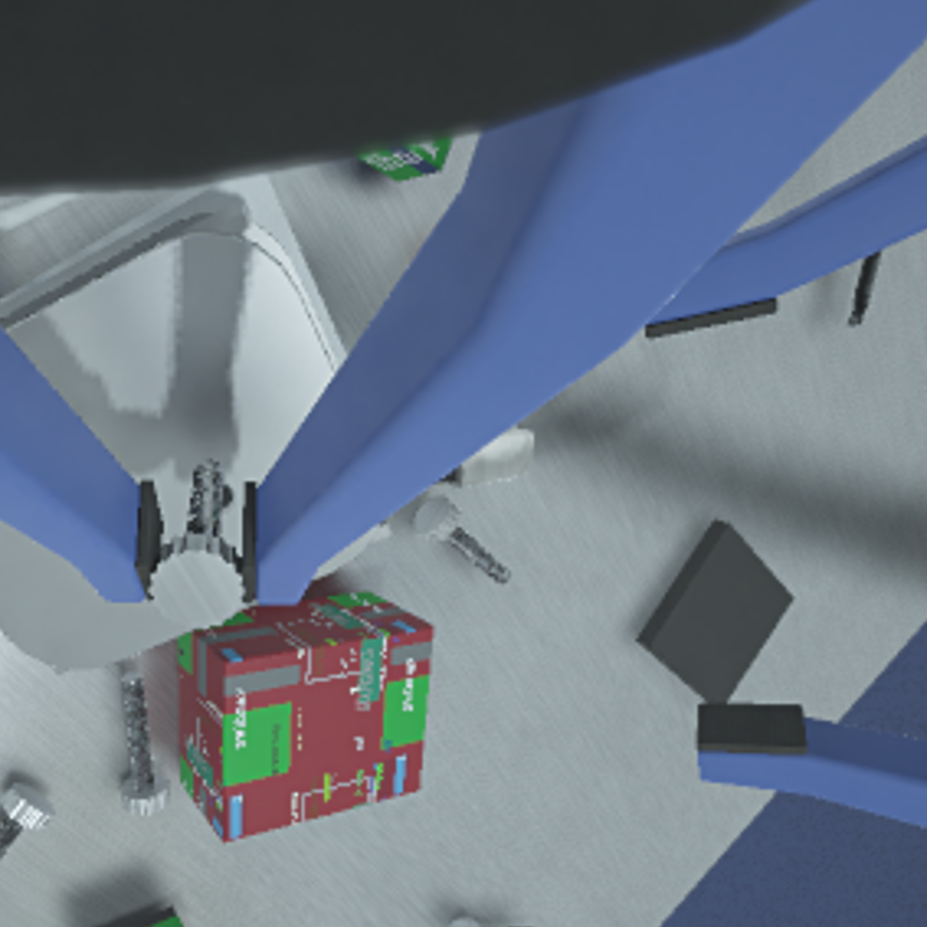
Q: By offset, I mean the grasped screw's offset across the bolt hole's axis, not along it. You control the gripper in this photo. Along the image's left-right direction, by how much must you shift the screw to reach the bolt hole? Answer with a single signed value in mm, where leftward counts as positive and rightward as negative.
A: -2.2 mm
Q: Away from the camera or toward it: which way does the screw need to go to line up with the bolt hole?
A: away
